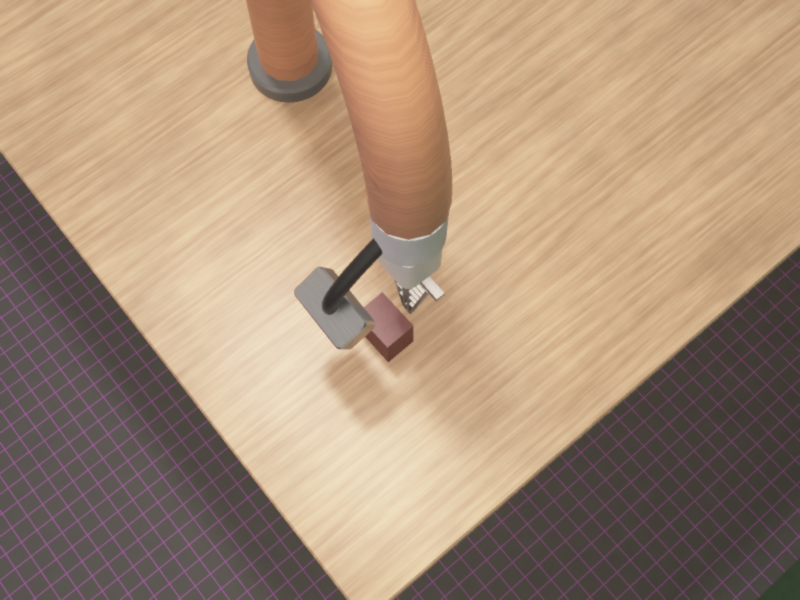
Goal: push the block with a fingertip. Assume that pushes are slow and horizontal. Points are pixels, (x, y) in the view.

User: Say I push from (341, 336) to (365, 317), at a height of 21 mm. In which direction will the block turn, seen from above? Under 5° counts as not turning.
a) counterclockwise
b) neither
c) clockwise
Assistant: c
